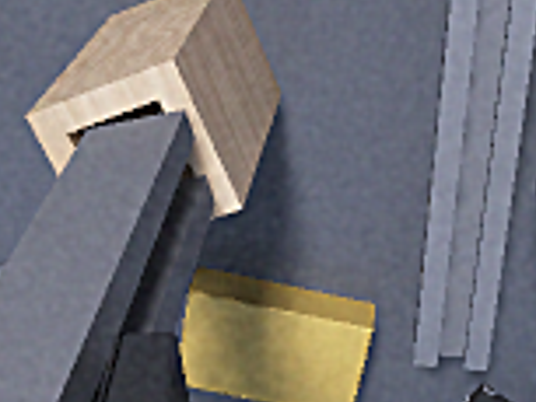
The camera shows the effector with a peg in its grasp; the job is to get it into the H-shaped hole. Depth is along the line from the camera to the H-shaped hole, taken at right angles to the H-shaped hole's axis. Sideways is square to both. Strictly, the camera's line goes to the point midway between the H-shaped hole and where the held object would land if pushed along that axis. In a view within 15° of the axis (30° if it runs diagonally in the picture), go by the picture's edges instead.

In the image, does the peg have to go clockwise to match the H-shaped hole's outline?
No.
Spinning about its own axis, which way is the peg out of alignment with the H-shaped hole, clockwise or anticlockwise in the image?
It's out clockwise.
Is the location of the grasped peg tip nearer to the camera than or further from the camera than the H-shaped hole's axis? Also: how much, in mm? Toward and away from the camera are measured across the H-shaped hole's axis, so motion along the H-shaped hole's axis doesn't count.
Nearer, 3.4 mm
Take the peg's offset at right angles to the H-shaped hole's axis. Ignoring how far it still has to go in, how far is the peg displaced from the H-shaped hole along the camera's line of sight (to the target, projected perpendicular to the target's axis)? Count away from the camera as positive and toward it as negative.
-3.4 mm
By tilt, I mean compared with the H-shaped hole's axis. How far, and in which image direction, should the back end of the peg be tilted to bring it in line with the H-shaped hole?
2° to the left
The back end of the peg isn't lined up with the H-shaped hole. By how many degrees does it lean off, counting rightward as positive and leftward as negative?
+2°
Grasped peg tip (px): [152, 166]
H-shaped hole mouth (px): [135, 163]
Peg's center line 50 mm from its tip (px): [101, 280]
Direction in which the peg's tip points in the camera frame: [0.03, -0.57, 0.82]
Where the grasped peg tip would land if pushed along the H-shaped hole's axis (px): [156, 158]
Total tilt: 2 degrees
